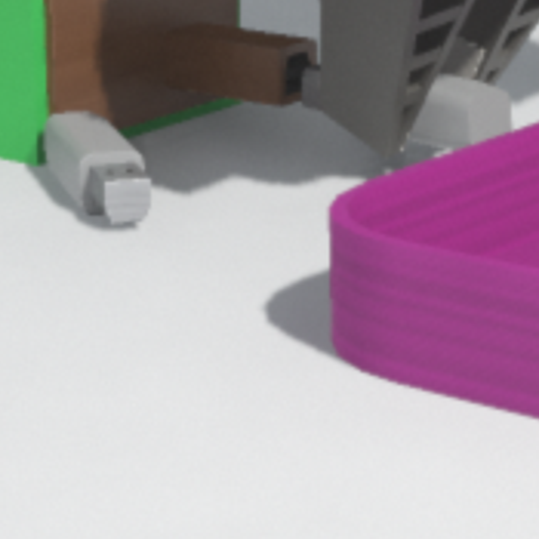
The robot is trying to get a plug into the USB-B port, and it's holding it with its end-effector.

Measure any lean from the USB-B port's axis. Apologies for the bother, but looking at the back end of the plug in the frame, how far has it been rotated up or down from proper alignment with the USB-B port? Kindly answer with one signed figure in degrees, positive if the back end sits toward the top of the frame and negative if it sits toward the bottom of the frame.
-2.1°
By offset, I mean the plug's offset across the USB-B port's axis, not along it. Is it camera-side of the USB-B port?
No.
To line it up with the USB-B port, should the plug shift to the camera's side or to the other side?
the camera's side
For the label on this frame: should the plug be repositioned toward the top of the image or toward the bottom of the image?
Top
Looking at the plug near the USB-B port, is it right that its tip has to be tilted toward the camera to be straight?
Yes
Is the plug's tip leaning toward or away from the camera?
It's leaning away from the camera.
